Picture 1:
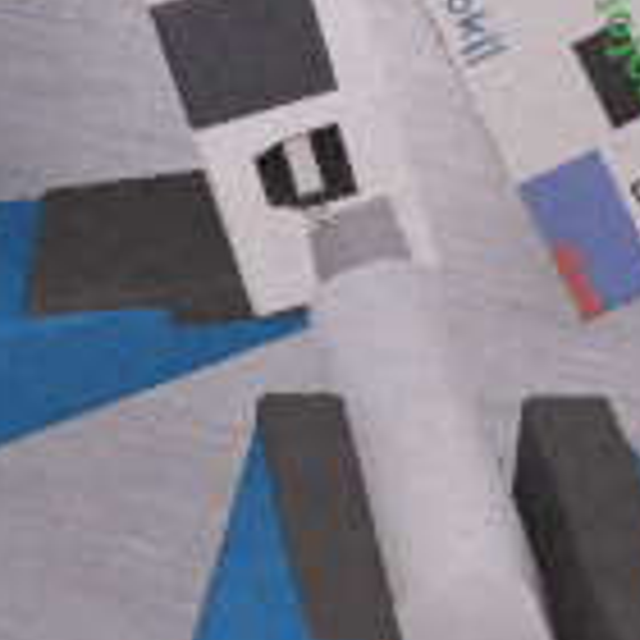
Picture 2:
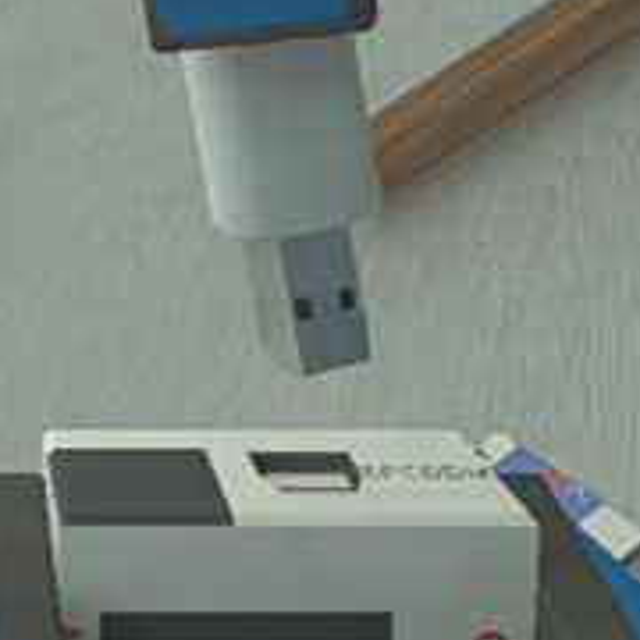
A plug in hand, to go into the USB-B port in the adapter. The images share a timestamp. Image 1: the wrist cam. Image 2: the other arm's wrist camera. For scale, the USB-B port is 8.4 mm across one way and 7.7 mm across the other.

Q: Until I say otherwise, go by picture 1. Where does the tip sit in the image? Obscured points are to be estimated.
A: (360, 247)
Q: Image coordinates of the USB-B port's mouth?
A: (305, 171)
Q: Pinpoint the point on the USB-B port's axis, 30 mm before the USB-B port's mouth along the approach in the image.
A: (389, 443)
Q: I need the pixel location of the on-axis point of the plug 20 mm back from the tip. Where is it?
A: (402, 395)
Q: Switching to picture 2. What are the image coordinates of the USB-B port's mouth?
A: (308, 471)
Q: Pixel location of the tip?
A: (322, 354)
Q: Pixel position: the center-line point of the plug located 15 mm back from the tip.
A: (290, 180)
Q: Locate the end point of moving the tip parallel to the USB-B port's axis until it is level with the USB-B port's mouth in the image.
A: (319, 458)
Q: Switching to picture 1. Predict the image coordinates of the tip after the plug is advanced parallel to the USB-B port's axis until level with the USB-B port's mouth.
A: (336, 175)
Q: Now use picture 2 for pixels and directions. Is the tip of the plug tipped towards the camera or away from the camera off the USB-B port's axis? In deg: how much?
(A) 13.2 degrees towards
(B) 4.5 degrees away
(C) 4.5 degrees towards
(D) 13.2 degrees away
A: B
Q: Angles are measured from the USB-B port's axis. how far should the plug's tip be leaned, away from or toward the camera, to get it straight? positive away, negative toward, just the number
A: -4.5°
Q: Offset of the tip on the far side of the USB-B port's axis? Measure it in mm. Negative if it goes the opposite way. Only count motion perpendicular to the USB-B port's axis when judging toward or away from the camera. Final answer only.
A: 2.8
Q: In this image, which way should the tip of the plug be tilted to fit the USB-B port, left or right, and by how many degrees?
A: Left, 11.2 degrees
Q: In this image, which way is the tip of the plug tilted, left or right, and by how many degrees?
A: Right, 11.2 degrees
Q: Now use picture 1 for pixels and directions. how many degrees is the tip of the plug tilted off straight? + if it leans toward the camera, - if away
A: -12.0°
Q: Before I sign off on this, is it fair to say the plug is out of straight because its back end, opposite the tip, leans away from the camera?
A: No
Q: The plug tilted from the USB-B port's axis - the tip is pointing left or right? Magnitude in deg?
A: 1.3 degrees right
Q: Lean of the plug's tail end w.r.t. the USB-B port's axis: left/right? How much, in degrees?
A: 1.3 degrees left
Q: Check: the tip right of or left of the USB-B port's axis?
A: Right
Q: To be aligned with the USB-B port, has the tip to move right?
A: No
